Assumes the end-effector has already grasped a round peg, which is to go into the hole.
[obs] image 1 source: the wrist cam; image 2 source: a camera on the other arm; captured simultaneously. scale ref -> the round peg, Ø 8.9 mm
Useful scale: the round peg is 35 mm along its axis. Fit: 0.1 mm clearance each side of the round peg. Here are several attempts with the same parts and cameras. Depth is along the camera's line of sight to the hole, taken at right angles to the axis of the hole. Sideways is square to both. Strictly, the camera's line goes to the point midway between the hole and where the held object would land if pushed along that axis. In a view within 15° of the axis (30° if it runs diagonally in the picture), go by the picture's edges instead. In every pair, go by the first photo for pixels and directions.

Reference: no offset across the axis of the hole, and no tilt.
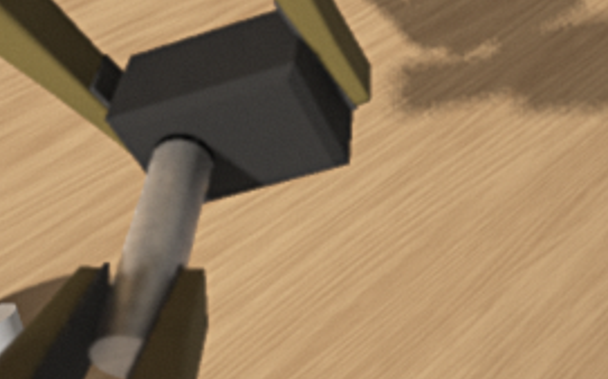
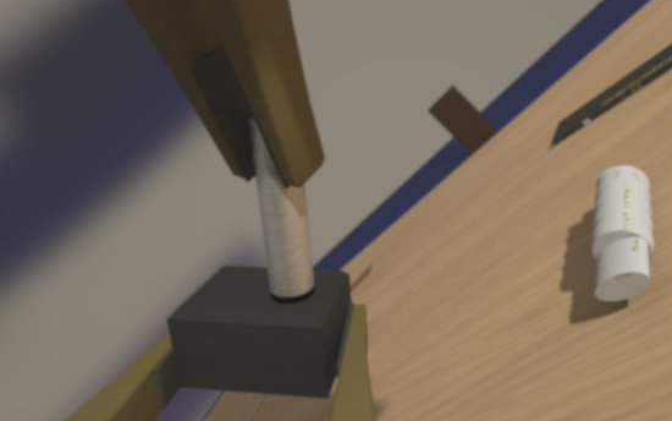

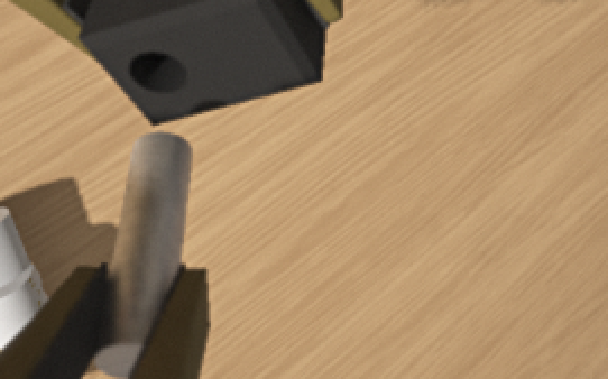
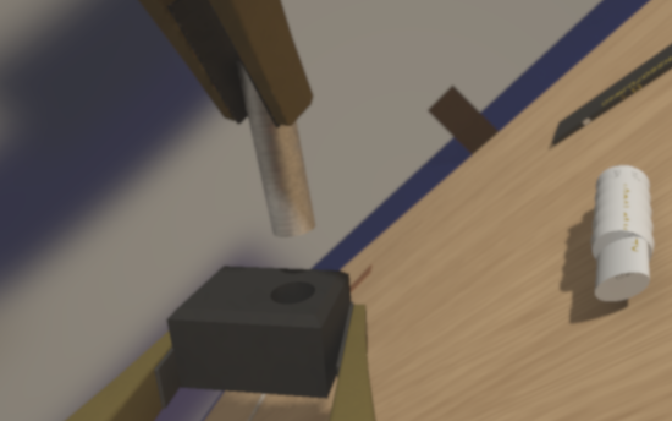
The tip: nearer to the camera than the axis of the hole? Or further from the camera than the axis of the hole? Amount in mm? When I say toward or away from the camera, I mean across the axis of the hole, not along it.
further, 3.6 mm

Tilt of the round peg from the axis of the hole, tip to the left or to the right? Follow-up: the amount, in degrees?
left, 4°

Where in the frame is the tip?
[163, 151]

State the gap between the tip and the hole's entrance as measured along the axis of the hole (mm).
12.2 mm

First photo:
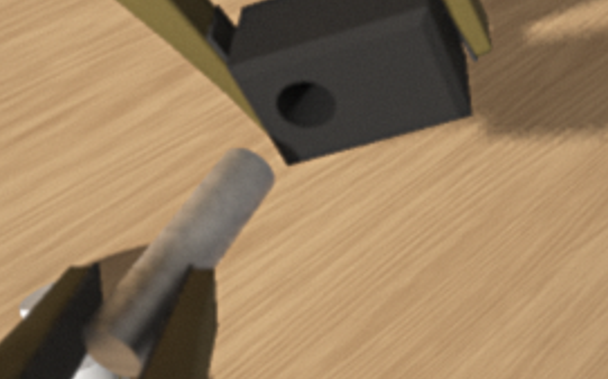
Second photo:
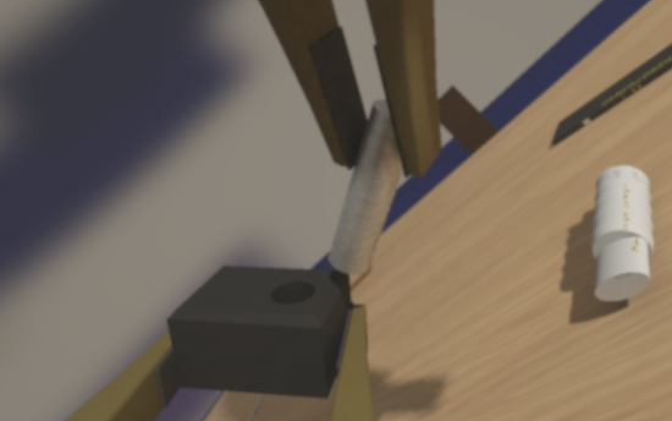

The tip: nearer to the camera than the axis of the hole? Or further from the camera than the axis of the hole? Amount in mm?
further, 10.0 mm

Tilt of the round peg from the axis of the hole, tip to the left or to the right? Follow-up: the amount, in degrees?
right, 21°

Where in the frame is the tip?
[248, 170]

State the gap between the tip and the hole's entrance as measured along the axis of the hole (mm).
5.4 mm

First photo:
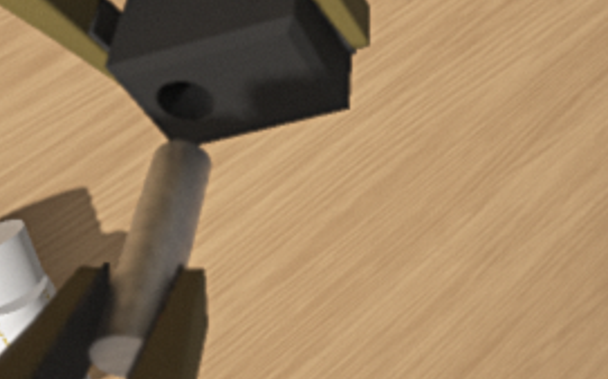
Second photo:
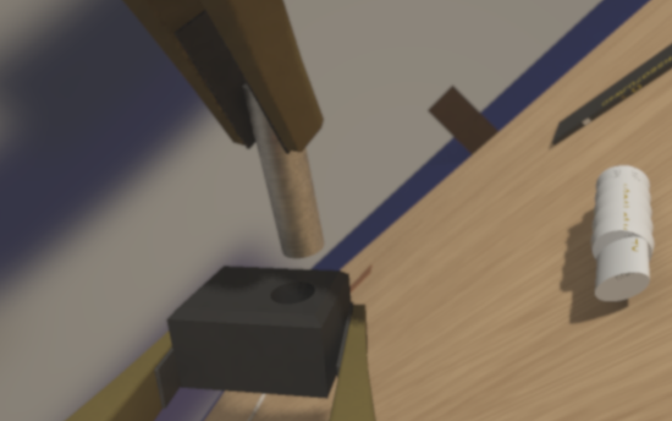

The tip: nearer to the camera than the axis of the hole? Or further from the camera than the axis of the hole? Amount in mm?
further, 4.4 mm

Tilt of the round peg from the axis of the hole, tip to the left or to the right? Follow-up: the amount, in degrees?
right, 3°

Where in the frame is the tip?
[182, 162]

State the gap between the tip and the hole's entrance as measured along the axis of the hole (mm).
8.4 mm

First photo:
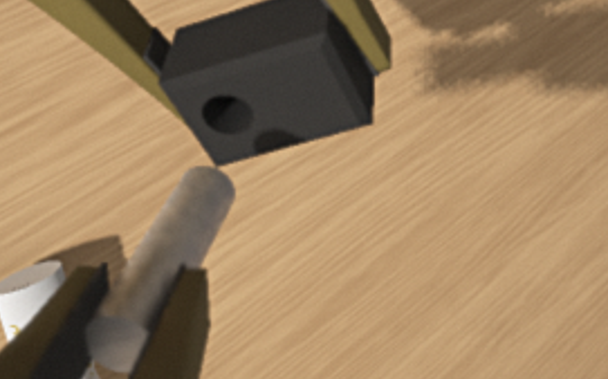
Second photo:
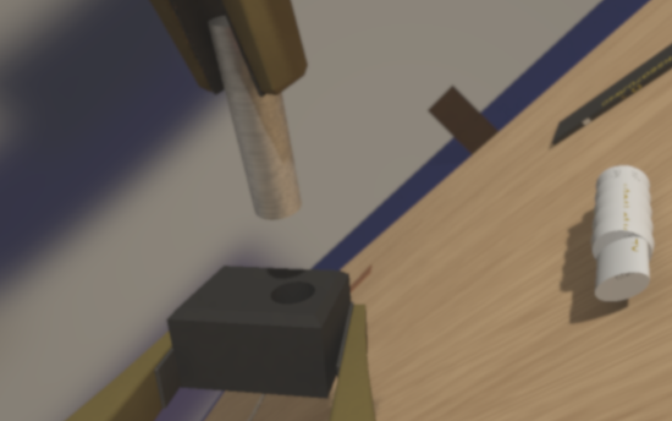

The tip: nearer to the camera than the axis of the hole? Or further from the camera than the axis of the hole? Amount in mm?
nearer, 1.3 mm

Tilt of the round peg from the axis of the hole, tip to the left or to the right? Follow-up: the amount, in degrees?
right, 10°

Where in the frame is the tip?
[207, 189]

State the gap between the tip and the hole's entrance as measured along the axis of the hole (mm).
19.5 mm

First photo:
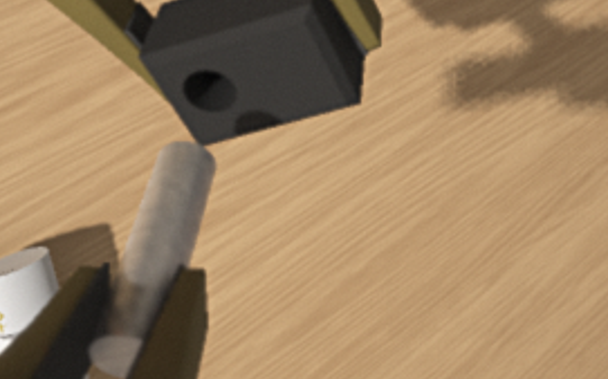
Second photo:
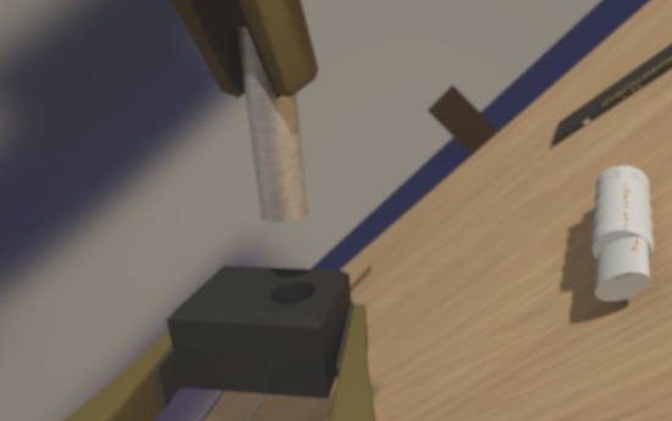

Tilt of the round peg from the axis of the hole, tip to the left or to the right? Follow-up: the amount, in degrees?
0°

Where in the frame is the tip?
[187, 162]

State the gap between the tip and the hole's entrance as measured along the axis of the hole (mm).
17.5 mm
